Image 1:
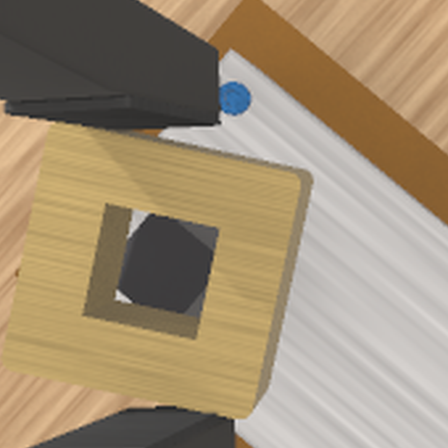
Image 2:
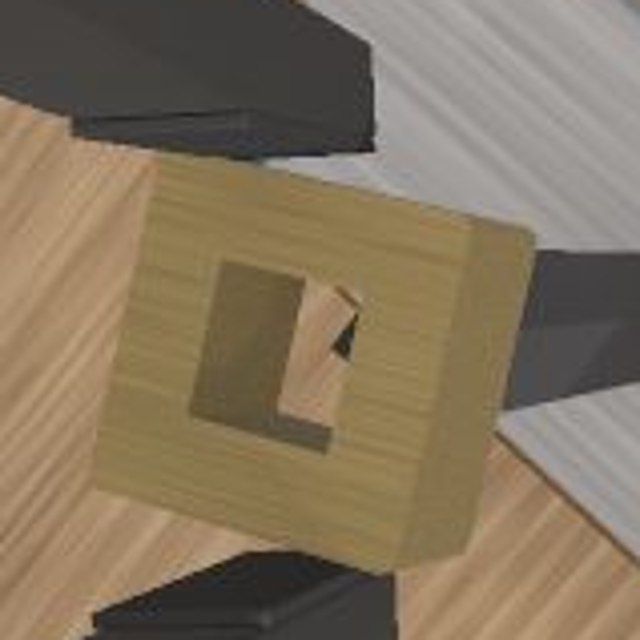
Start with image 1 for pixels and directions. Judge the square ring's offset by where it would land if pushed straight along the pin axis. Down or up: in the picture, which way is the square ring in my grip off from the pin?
up
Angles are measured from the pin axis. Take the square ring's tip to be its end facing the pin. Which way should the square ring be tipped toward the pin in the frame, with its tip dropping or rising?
dropping
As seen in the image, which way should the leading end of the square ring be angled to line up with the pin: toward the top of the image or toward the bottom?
bottom
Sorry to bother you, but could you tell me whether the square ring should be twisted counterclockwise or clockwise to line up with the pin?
Clockwise
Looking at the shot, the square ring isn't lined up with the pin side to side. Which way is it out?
Right
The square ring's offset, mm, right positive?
2 mm
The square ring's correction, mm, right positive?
-2 mm
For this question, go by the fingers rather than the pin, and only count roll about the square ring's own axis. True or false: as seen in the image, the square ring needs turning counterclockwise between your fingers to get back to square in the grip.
True
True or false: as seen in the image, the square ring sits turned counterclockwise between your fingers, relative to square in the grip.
False
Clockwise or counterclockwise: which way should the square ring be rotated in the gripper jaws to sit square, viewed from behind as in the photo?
Counterclockwise
